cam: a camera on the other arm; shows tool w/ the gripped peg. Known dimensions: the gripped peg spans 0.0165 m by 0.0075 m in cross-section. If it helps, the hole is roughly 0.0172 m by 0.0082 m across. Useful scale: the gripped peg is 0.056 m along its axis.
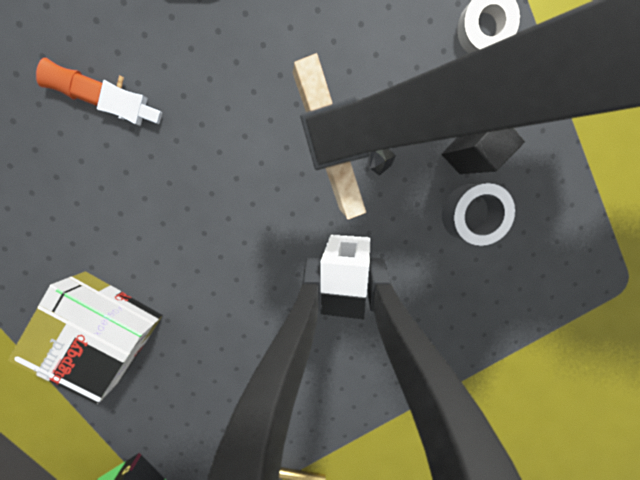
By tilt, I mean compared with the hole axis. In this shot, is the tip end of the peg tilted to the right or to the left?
It's tilted to the right.
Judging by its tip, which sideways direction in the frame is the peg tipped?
Right
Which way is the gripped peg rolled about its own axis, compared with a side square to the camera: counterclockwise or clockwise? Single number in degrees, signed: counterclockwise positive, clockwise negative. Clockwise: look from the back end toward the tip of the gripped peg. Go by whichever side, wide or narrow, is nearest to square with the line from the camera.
8
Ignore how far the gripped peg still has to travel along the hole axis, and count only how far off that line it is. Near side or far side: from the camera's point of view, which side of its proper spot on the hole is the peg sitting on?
Near side
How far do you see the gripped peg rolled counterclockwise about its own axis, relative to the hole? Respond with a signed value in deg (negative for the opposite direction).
18
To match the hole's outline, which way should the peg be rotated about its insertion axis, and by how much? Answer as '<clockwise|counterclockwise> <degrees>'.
clockwise 18
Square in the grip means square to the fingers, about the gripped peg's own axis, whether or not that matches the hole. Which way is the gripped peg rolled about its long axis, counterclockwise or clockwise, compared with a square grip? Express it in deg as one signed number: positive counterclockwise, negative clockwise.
18
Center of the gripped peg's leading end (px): (351, 210)
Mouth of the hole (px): (347, 248)
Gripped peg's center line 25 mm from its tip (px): (332, 151)
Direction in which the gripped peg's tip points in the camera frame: [0.34, 0.87, 0.37]
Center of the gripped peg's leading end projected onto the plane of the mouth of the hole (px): (349, 256)
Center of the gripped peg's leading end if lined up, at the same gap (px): (349, 204)
